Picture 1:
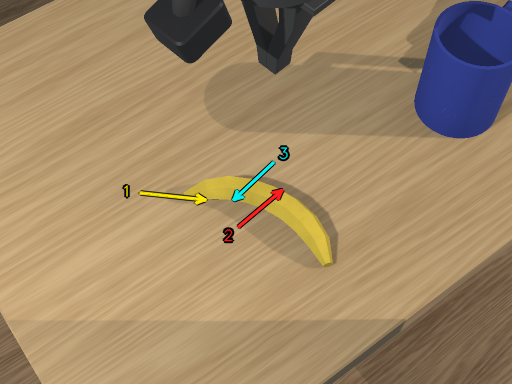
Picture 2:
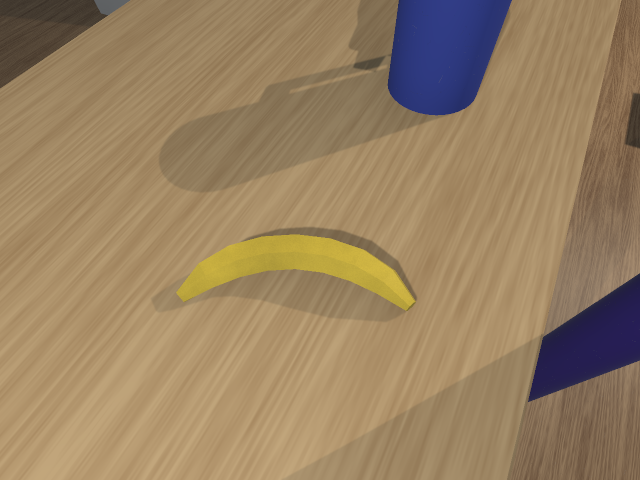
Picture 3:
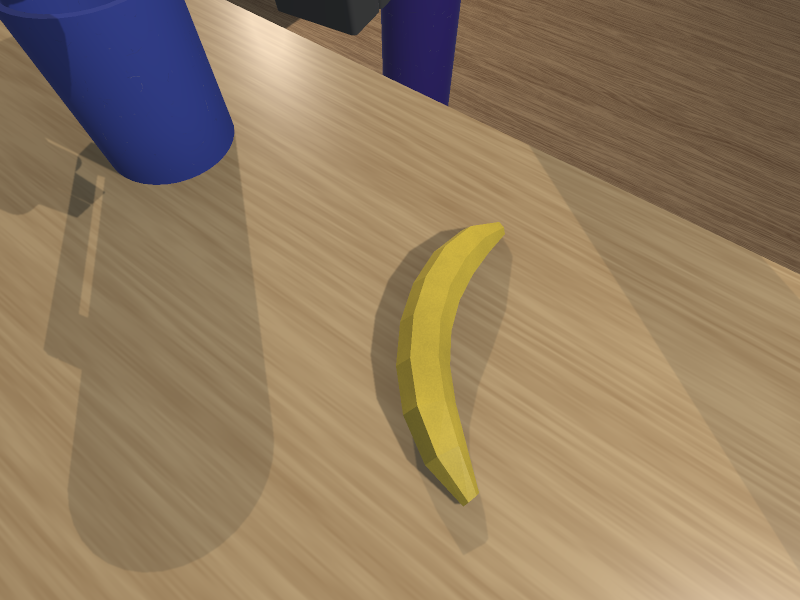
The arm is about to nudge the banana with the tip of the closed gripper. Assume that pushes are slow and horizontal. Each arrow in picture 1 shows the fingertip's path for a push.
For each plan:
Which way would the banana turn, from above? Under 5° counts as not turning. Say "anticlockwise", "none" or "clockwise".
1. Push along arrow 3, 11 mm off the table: anticlockwise
